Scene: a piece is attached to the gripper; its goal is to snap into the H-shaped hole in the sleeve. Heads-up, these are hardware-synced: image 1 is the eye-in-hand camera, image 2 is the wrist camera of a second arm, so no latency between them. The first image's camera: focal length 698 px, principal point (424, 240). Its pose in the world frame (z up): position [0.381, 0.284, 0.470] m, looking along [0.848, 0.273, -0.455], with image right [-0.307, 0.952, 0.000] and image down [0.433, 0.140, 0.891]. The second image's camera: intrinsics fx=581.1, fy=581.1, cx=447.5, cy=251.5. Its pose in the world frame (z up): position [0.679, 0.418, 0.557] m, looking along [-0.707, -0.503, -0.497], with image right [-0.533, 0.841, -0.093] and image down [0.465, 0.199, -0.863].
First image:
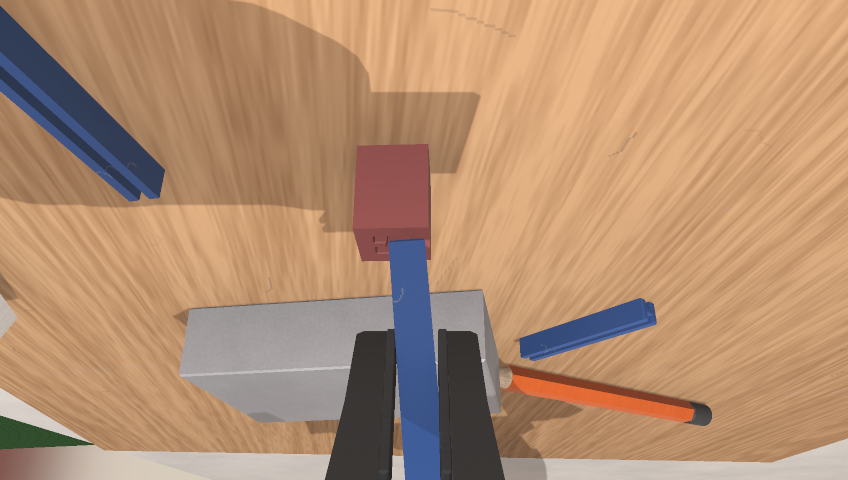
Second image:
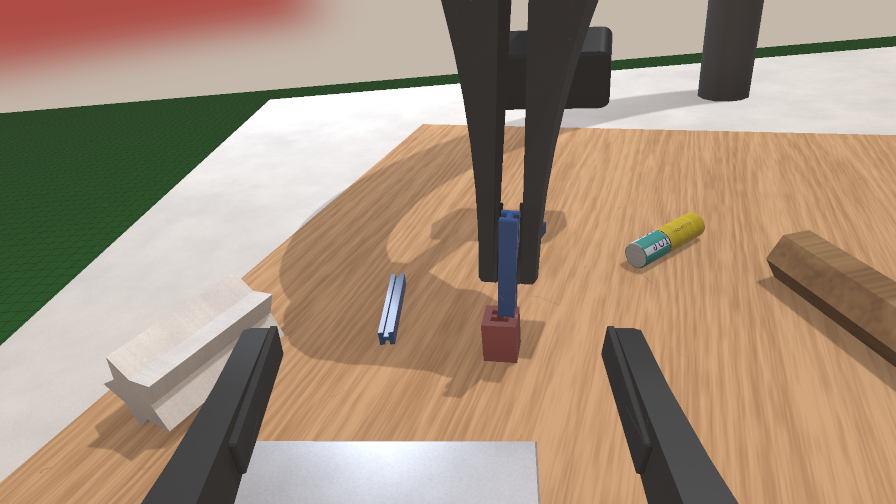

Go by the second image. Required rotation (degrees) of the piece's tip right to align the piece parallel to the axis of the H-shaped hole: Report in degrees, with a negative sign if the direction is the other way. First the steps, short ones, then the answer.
Tip at (507, 311)
50 mm back along its center line: (509, 218)
If it were straight, that would be at (502, 207)
The difference has a component of 6.6 px right
At about 2.63 px/mm, that's 6.6 / 2.63 = 2.5 mm
Its rear end leans asin(2.5 / 50) = 3° that way, so its tip points left
Final answer: 3

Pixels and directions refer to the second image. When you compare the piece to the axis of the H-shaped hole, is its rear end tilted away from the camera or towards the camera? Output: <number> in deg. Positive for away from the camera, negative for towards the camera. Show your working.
If it were straight, the piece would be seen about 54° from end-on
It's seen about 44° from end-on
Its rear end leans 54 - 44 = 10° towards the camera, so its tip points away from the camera
Final answer: -10

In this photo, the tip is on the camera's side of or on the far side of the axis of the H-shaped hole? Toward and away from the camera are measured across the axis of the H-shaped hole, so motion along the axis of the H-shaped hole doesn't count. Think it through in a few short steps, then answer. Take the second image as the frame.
The second image: tip at (507, 311), H-shaped hole at (500, 315)
The first image: tip at (406, 244), H-shaped hole at (393, 245)
Let g be the gap along the axis, d the offset away from the second image's camera, and s the offset to the right in the second image
s ≈ 3.1 mm
In the second image it looks 1.6 mm out along the axis: 0.8 g + 0.59 d = 1.6
In the first image it looks -0.2 mm out along the axis: 0.89 g - 0.43 d - 0.11 s = -0.2
Solving: g = 0.9 mm, d = 1.5 mm
Final answer: Far side

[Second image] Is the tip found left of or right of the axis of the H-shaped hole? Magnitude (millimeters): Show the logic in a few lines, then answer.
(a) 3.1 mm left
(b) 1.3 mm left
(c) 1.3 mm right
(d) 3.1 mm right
Tip at (507, 311), H-shaped hole at (500, 315)
Gap along the axis ≈ 0.9 mm
Pushed straight in, it lands at (507, 313)
Its miss has a component of 7.2 px right
Scale that way ≈ 2.33 px/mm
Offset = 7.2 / 2.33 = 3.1 mm
Final answer: d
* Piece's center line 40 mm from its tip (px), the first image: (423, 453)
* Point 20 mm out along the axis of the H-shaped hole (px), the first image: (391, 339)
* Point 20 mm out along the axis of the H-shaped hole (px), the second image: (498, 276)
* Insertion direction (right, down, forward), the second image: [0.09, 0.86, 0.50]
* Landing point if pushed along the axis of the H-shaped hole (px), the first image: (406, 240)

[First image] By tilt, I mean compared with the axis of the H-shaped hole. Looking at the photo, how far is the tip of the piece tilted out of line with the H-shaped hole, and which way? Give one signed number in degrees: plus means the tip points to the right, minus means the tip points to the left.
-5°

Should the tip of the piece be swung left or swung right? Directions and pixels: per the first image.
It should be swung right.
